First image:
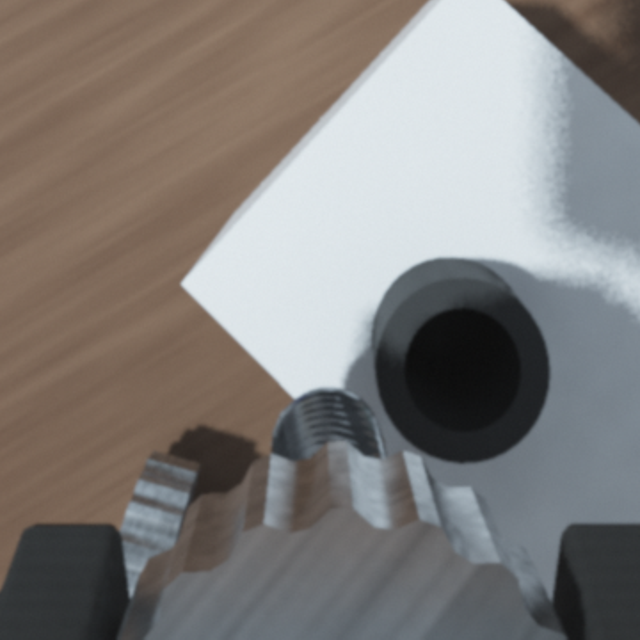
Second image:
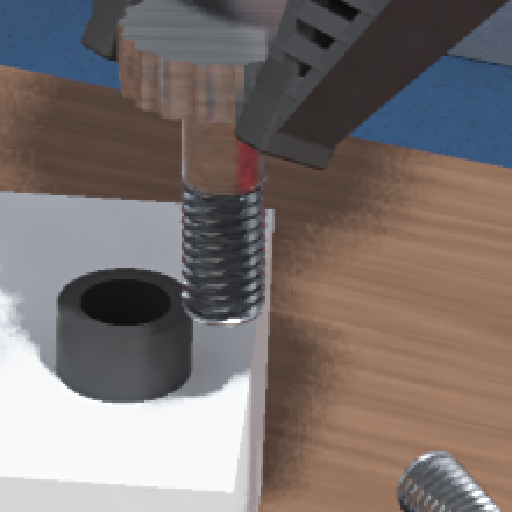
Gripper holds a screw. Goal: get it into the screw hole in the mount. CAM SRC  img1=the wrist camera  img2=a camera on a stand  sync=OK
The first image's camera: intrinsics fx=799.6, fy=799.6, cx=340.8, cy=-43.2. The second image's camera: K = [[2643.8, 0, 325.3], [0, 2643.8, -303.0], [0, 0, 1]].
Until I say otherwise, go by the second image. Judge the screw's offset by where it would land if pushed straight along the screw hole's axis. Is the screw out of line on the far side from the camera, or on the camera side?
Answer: On the camera side, 8.3 mm.
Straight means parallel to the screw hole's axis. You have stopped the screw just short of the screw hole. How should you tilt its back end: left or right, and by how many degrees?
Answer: Right, 2°
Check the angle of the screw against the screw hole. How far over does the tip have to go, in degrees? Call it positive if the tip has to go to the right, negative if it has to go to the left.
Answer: -2°
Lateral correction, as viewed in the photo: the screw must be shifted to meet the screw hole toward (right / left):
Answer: Left
